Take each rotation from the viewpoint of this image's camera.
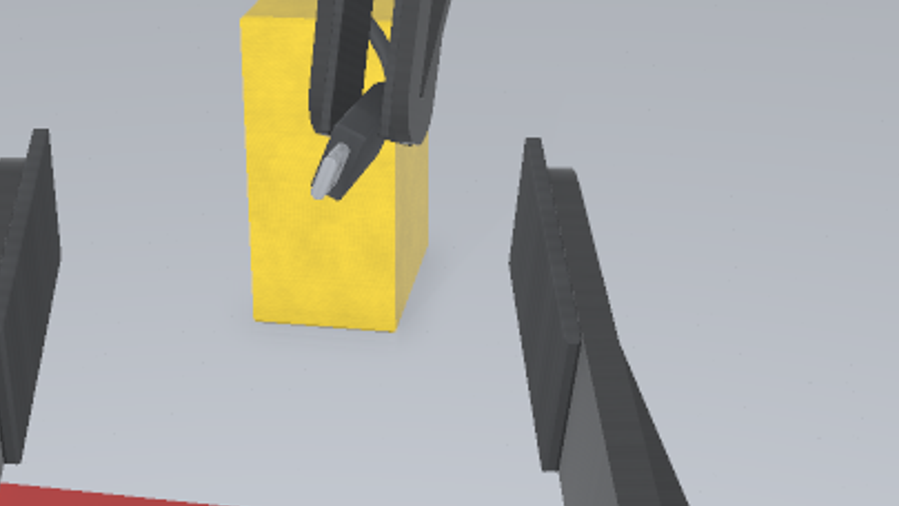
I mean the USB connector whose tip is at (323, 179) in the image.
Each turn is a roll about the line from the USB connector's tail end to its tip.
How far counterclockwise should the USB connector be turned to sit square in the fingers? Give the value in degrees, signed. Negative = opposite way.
23
